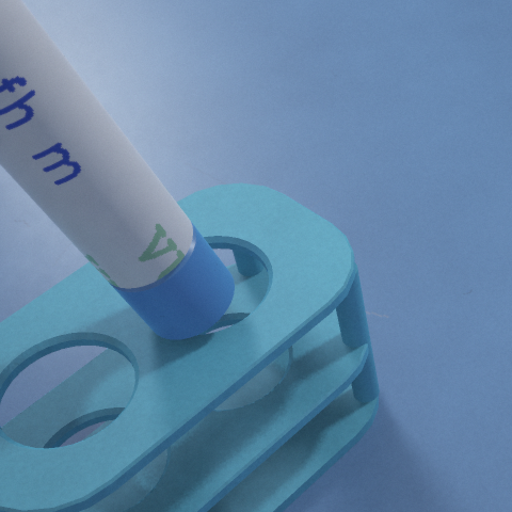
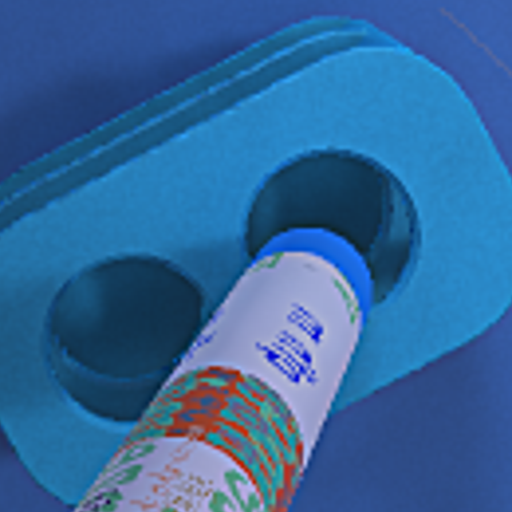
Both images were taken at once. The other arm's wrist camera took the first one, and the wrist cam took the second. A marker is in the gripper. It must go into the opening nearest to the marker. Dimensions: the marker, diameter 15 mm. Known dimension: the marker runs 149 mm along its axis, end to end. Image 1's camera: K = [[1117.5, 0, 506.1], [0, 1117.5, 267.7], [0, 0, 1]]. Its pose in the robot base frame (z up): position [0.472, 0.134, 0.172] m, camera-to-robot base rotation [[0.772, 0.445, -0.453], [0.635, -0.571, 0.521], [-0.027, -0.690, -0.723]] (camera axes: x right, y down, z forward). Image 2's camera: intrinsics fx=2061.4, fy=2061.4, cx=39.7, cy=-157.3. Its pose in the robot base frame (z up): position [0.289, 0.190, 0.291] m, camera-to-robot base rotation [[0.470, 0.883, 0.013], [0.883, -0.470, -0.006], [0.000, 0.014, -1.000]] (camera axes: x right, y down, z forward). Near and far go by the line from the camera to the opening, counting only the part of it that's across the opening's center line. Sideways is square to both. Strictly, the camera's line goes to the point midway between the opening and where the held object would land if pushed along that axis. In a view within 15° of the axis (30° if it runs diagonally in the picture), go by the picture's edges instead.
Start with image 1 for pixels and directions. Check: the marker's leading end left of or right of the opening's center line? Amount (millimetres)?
Left, 2.6 mm

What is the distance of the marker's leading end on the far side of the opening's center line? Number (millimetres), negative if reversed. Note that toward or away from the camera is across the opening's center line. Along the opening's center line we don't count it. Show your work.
Image 1: leading end at [194, 303], opening at [204, 283]
Image 2: leading end at [311, 287], opening at [329, 239]
Let g be the gap along the axis, d the offset away from image 1's camera, and s the offset to the right in image 1
s ≈ -2.6 mm
In image 1 it looks -2.6 mm out along the axis: 0.71 g + 0.7 d + 0.01 s = -2.6
In image 2 it looks 3.5 mm out along the axis: 0.24 g - 0.81 d + 0.53 s = 3.5
Solving: g = 1.8 mm, d = -5.5 mm
Answer: -5.5

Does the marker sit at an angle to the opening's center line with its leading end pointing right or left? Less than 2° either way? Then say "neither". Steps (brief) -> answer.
Leading end at [194, 303]
30 mm back along its center line: [92, 182]
If it were straight, that would be at [145, 161]
The difference has a component of 57.1 px left
At about 7.48 px/mm, that's 57.1 / 7.48 = 7.6 mm
Its rear end leans asin(7.6 / 30) = 15° that way, so its leading end points right
Answer: Right

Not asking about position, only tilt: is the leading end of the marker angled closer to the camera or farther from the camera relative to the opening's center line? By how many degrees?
0°
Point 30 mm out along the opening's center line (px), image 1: [158, 143]
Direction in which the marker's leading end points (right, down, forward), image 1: [0.26, 0.59, 0.77]
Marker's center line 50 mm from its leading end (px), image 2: [247, 402]
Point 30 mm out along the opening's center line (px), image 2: [369, 296]
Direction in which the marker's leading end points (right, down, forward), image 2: [0.25, -0.02, 0.97]
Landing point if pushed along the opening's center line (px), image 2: [309, 283]
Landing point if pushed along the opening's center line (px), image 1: [196, 311]

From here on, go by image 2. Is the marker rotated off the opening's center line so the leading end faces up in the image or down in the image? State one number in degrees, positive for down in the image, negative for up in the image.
0

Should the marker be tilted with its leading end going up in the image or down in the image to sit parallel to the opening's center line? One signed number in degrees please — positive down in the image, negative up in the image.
0
